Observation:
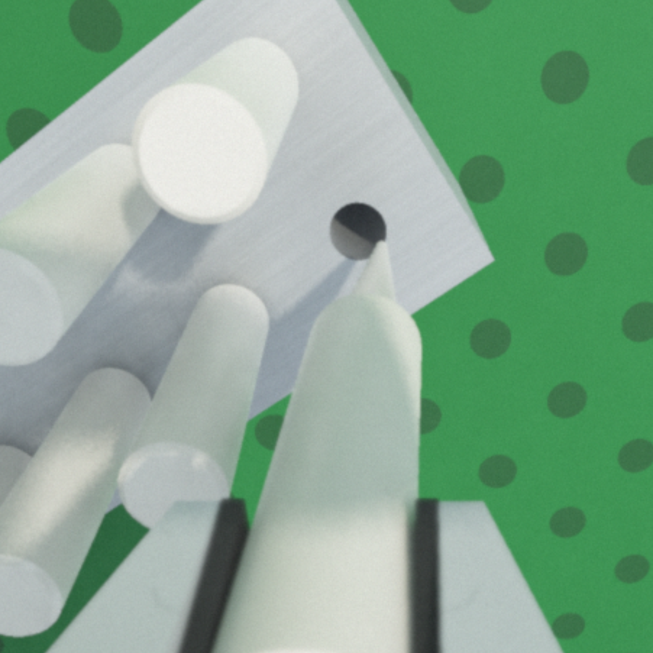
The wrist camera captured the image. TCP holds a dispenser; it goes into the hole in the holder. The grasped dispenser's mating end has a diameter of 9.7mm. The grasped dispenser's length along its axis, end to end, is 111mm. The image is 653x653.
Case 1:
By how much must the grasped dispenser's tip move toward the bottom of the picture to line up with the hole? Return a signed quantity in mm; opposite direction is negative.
+2.1
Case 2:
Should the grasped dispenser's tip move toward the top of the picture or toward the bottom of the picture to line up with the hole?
down
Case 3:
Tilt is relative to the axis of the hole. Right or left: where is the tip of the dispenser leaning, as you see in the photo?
right
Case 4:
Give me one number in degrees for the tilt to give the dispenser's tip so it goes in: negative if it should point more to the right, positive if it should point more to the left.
+4°
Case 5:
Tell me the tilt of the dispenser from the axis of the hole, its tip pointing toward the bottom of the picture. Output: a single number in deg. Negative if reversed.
-1
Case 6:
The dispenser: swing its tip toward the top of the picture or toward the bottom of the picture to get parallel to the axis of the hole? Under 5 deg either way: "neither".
neither
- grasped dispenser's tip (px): [381, 246]
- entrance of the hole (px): [358, 231]
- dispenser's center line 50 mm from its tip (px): [362, 366]
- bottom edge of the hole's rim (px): [359, 260]
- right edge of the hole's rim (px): [386, 231]
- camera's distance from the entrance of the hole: 17.7 cm
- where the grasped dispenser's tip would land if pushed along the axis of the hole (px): [379, 220]
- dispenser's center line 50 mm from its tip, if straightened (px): [392, 357]
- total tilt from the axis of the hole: 4 deg
